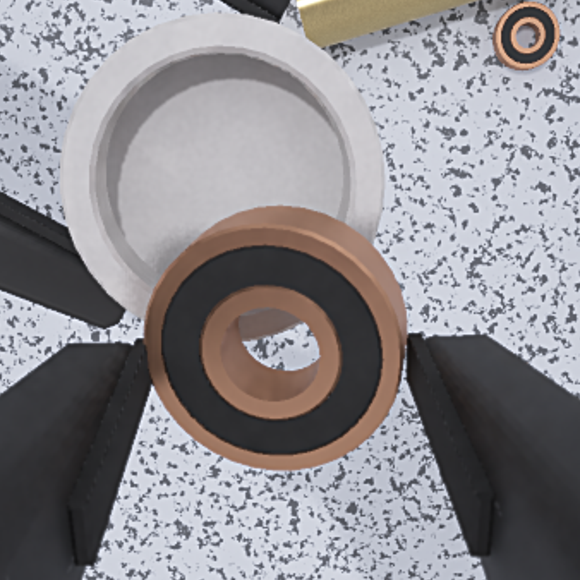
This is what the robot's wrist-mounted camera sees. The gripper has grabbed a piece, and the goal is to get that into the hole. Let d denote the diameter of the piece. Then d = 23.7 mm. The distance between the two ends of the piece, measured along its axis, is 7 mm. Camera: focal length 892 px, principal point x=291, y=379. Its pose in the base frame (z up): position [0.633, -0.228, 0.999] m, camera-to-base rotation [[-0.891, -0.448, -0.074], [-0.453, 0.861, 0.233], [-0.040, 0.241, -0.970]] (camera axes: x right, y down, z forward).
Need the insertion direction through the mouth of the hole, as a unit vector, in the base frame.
[0.12, -0.03, -0.99]
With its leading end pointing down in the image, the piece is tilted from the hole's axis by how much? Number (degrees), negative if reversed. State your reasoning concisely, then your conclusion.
Leading end at x=284, y=327
10 mm back along its center line: x=263, y=366
If it were straight, that would be at x=289, y=358
The difference has a component of 8.7 px down in the image
At about 11.08 px/mm, that's 8.7 / 11.08 = 0.8 mm
Its rear end leans asin(0.8 / 10) = 5° that way, so its leading end points up in the image
Answer: -5
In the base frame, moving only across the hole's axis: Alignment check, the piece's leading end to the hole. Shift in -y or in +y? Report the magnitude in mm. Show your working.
Move right ≈ -5.6 mm, along [-0.89, -0.45, -0.09]
Move down in the image ≈ -12.8 mm, along [-0.45, 0.89, -0.08]
y: -5.6 × -0.45 + -12.8 × 0.89 = -8.9 mm
Answer: 8.9 mm -y
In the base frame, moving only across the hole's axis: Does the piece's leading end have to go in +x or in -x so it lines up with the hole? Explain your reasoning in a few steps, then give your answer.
Move right ≈ -5.6 mm, along [-0.89, -0.45, -0.09]
Move down in the image ≈ -12.8 mm, along [-0.45, 0.89, -0.08]
x: -5.6 × -0.89 + -12.8 × -0.45 = 10.7 mm
Answer: +x
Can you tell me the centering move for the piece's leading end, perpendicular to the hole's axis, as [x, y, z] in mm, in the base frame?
[10.7, -8.9, 1.6]
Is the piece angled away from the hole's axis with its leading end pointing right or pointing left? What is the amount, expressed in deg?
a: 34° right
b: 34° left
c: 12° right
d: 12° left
c
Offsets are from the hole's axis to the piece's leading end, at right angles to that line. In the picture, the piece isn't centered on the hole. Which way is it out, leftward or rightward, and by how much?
Rightward, 5.6 mm
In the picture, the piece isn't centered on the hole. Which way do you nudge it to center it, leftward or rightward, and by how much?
Leftward, 5.6 mm
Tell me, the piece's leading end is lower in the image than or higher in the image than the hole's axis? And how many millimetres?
12.8 mm lower
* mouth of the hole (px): x=223, y=188
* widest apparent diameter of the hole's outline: 262 px
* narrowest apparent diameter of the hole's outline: 255 px
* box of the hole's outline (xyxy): [94, 51, 351, 312]
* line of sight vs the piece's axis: 22°
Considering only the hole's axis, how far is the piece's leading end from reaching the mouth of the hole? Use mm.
Hard to tell from nearly end-on: roughly 0 to 8 mm. A look from the side would settle it.
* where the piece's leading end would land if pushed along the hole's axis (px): x=282, y=318
